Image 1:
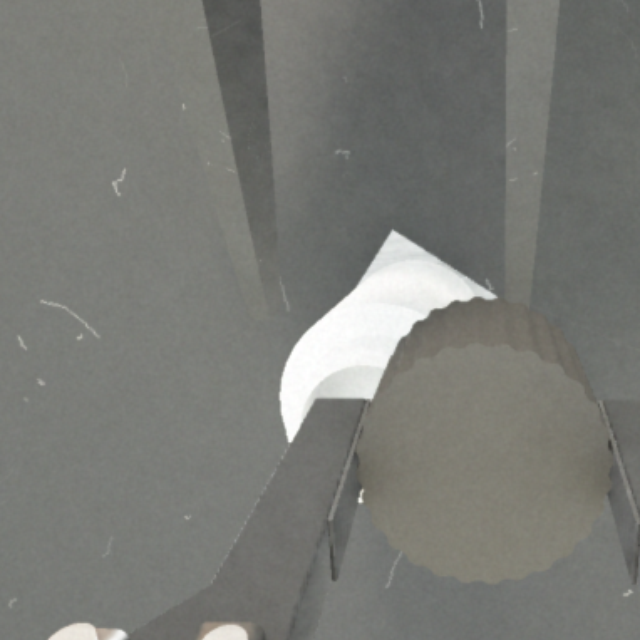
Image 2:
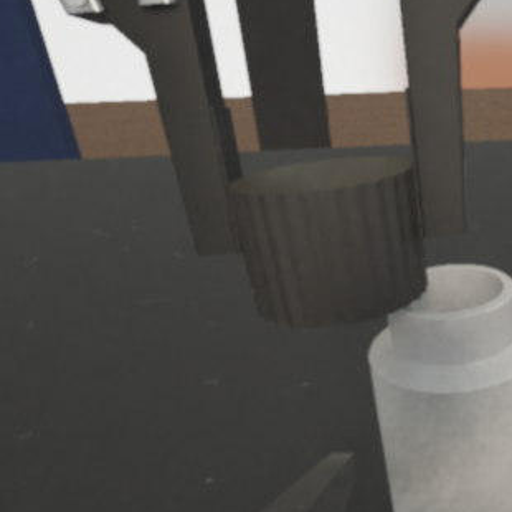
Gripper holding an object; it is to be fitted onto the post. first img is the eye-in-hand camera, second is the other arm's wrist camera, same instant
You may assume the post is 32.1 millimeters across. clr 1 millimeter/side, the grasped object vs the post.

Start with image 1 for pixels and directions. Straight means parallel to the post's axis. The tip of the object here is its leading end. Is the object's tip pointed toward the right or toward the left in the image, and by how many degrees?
Toward the left, 2°

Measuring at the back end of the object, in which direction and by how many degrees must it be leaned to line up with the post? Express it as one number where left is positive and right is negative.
+2°

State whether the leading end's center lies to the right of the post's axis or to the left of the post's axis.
right

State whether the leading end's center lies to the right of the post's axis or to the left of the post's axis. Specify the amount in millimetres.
right, 20.7 mm

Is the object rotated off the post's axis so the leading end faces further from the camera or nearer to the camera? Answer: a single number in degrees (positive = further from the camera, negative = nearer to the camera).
-3

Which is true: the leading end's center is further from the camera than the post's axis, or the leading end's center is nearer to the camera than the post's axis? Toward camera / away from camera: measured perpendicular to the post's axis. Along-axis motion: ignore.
nearer

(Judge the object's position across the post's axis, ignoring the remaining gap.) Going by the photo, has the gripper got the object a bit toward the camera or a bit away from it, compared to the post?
A bit toward the camera, 15.2 mm.
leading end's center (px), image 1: [484, 395]
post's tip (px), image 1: [364, 428]
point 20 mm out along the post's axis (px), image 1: [341, 474]
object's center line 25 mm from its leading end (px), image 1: [484, 459]
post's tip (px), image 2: [450, 288]
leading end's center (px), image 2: [343, 293]
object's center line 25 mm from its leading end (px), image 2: [324, 184]
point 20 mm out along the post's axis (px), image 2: [443, 208]
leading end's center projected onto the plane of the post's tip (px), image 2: [346, 309]
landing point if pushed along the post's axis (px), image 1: [484, 387]
